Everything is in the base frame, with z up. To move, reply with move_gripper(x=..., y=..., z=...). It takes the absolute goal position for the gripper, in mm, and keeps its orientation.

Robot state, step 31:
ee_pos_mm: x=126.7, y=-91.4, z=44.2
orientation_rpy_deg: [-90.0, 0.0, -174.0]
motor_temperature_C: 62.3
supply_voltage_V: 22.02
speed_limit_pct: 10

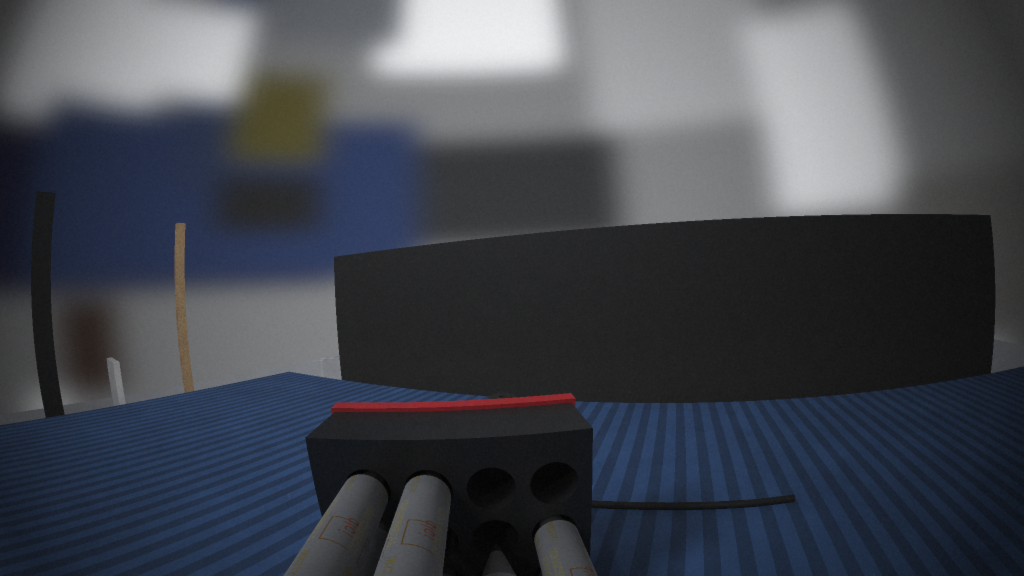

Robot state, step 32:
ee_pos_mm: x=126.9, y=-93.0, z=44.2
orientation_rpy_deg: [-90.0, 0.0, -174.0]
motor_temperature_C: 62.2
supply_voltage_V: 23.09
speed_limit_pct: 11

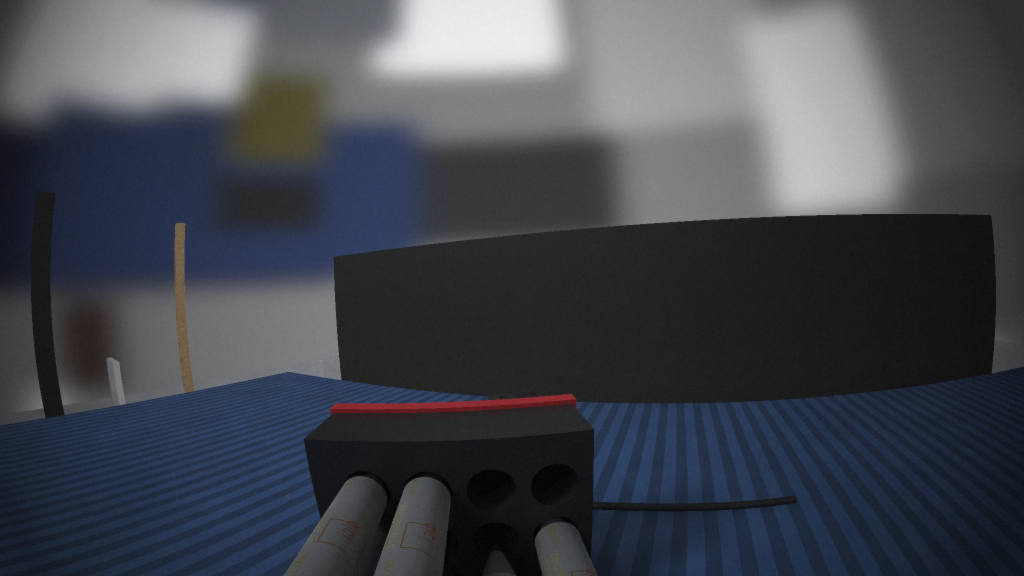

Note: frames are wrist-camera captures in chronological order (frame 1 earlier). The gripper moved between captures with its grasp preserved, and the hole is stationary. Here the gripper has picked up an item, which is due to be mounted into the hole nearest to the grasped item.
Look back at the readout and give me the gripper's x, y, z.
x=126.9, y=-93.0, z=44.2
